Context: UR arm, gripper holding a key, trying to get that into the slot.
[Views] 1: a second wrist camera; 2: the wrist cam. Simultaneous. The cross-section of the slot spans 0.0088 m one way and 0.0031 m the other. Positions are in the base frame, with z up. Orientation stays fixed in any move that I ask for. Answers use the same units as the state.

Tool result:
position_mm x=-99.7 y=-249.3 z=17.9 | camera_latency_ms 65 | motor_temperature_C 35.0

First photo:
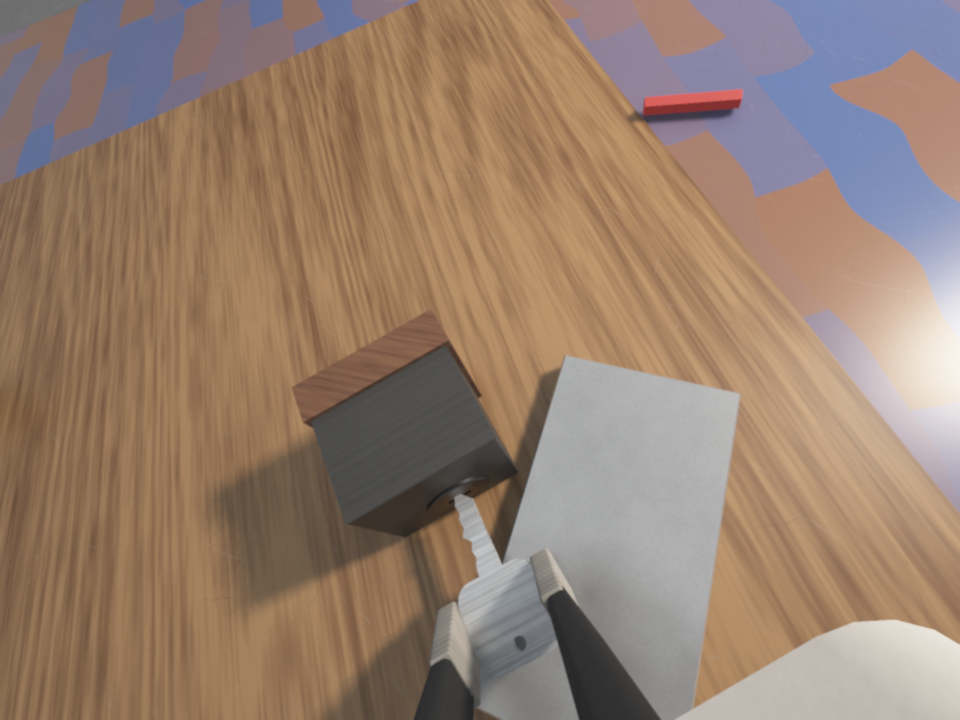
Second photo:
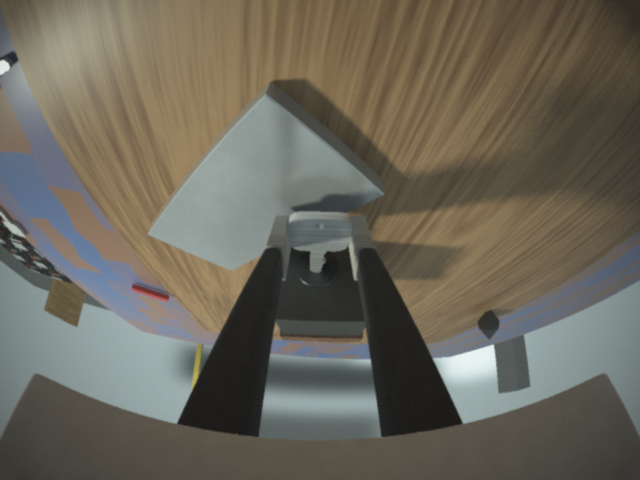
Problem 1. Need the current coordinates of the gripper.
x=-99.7 y=-249.3 z=17.9
